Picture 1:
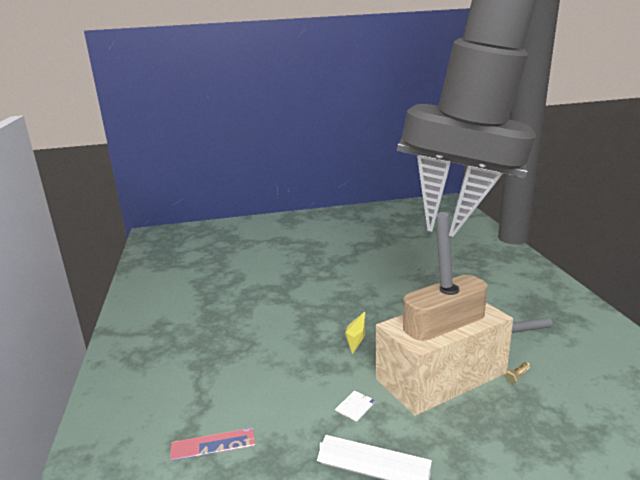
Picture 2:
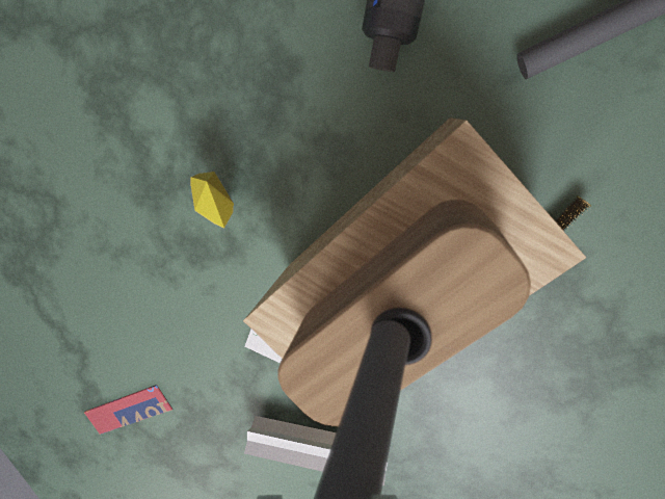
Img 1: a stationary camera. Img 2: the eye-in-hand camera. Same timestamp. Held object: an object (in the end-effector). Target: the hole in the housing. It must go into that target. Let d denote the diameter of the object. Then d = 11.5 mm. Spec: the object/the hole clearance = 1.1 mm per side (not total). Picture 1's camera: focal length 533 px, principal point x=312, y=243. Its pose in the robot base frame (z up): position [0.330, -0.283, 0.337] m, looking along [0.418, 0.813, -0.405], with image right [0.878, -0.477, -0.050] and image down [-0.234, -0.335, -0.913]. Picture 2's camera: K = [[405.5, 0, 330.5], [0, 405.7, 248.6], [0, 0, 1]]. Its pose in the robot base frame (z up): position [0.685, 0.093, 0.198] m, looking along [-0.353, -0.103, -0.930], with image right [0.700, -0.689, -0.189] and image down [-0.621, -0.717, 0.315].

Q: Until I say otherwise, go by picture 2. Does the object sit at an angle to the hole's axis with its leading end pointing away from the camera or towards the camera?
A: Towards
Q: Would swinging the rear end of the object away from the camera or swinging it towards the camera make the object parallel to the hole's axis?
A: Towards
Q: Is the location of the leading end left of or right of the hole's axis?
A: Left
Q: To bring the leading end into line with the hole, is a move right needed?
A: Yes
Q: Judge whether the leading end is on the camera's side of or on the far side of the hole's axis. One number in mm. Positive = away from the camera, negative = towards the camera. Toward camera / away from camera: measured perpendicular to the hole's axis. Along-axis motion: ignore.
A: -2
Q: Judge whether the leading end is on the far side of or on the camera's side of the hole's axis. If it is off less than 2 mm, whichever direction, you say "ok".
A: ok
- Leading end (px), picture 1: x=446, y=284
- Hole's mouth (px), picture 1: x=449, y=287
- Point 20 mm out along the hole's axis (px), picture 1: x=450, y=268
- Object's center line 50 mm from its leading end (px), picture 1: x=443, y=237
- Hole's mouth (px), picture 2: x=400, y=339
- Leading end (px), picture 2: x=390, y=337
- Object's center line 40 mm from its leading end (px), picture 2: x=359, y=452
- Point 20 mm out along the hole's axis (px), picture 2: x=398, y=381
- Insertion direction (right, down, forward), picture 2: [0.19, -0.31, 0.93]
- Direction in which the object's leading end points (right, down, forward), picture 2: [0.28, -0.39, 0.87]
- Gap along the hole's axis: 2 mm
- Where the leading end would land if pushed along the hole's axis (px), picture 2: x=390, y=333
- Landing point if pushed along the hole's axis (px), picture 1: x=446, y=286
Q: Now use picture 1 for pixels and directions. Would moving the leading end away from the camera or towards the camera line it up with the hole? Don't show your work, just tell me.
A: Towards
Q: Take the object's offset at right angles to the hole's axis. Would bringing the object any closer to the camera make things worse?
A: No
